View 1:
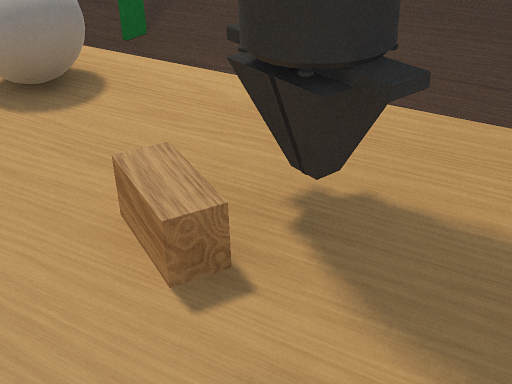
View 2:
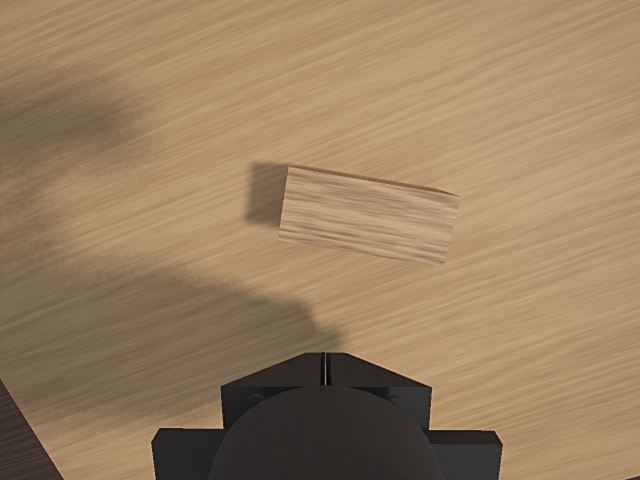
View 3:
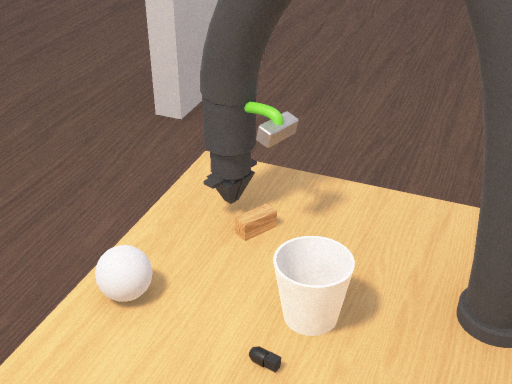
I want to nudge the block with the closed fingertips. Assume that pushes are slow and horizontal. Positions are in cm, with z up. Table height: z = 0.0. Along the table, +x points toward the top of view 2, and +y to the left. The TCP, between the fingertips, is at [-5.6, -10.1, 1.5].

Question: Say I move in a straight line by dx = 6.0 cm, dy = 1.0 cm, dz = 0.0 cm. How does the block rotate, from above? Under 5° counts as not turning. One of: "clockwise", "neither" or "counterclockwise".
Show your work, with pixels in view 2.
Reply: The push goes from [325, 366] to [296, 212].
In view 2, it goes mostly up.
The center of mass is at [363, 212].
The push's line passes left of the center of mass.
Pushing up, left of the center of mass, turns it clockwise.
Answer: clockwise
